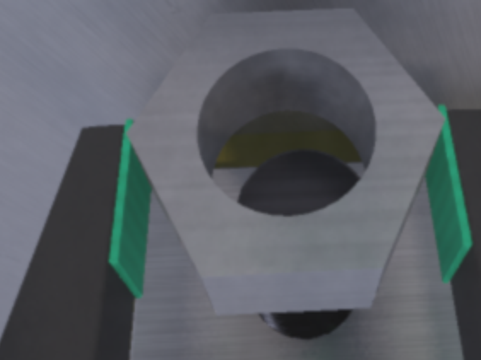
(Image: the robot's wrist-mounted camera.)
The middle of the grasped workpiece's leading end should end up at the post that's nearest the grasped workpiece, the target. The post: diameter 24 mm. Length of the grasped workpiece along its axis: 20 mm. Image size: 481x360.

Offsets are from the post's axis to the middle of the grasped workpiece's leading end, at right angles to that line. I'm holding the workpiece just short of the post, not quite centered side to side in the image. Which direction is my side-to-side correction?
Rightward.

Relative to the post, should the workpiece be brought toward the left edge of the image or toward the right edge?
It should be brought toward the right edge.

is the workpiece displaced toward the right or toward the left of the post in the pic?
toward the left

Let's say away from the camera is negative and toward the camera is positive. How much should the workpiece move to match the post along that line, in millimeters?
+3.4 mm

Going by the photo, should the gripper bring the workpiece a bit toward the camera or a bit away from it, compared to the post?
A bit toward the camera, 3.4 mm.

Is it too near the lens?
No
